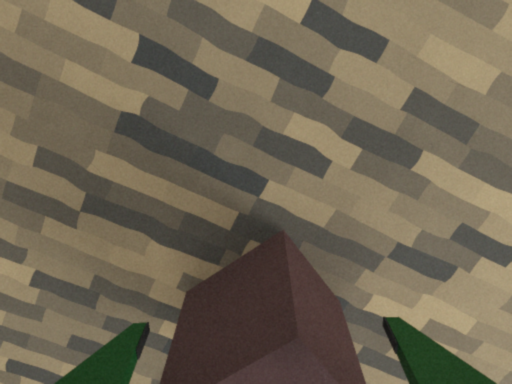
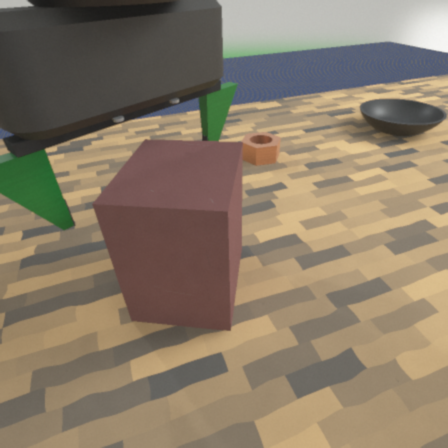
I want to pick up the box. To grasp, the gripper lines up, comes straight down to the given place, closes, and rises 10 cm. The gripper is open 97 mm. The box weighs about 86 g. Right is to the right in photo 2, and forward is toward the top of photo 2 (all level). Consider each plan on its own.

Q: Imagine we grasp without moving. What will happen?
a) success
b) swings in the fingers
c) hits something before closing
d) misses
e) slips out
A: e

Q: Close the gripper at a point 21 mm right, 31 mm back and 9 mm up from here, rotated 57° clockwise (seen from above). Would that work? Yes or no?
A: Yes

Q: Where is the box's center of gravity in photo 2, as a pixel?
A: (186, 232)

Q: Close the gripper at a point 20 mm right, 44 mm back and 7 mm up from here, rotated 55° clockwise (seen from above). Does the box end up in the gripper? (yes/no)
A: yes

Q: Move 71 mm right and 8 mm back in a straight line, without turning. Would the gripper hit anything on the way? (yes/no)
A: yes

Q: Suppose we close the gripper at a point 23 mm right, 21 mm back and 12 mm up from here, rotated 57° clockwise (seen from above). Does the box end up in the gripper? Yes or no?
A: Yes

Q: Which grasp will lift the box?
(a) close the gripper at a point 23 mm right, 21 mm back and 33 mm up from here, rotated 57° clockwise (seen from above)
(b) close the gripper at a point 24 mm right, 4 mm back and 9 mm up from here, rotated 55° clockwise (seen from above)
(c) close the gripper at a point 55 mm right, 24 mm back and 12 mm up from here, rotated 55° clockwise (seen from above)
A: (b)

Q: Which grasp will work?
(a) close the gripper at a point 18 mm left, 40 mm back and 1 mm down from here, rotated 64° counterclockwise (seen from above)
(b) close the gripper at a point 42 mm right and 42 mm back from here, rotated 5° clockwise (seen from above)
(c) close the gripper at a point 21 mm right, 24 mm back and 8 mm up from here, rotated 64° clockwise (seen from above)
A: (c)
